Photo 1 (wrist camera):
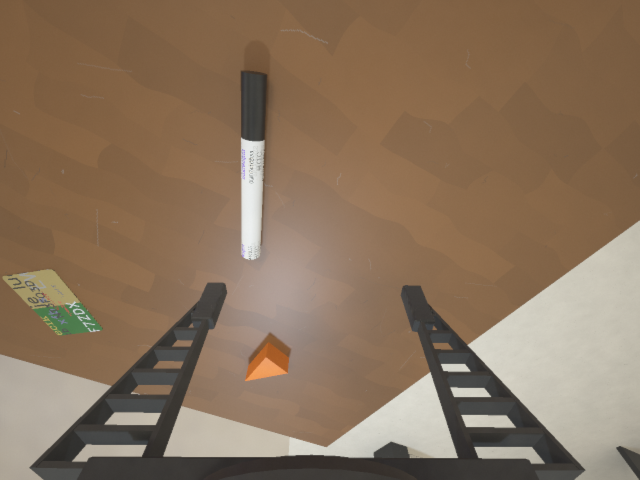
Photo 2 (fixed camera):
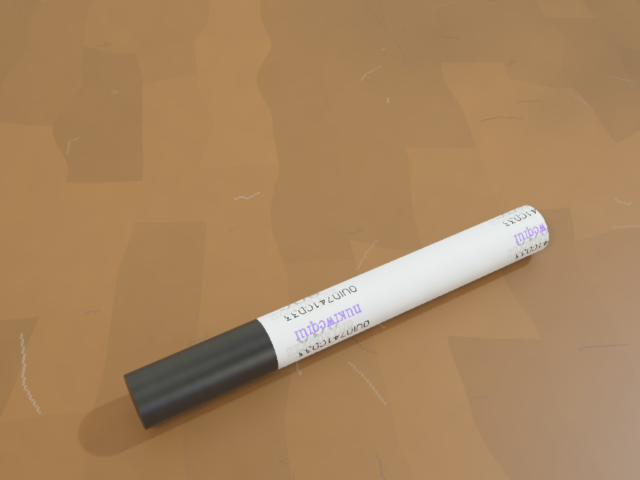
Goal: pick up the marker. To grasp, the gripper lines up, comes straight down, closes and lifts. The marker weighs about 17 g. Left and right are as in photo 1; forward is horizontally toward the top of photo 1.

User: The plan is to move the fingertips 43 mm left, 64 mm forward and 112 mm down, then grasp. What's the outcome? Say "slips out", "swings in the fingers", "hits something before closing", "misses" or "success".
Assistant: success

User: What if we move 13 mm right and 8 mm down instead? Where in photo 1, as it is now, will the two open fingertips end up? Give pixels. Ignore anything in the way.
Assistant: (259, 276) and (425, 278)

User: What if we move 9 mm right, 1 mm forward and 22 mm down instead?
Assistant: (254, 257) and (408, 260)
